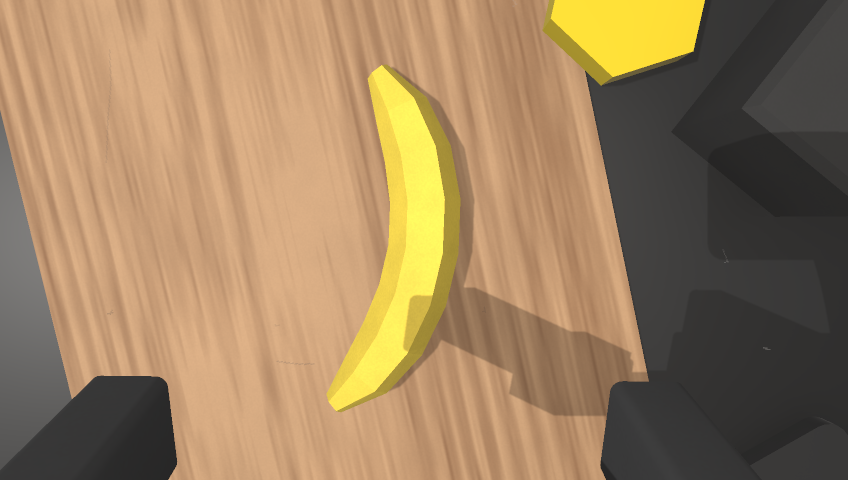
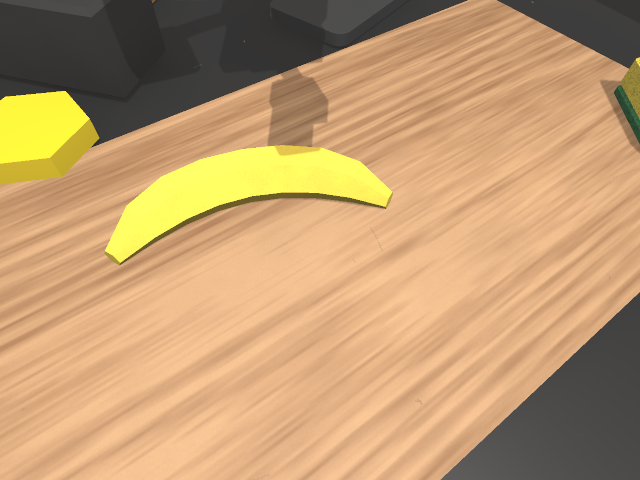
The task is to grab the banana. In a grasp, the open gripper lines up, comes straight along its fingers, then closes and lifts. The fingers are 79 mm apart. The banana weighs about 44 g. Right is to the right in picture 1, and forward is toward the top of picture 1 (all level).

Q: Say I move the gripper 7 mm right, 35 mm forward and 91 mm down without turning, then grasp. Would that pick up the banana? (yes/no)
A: no
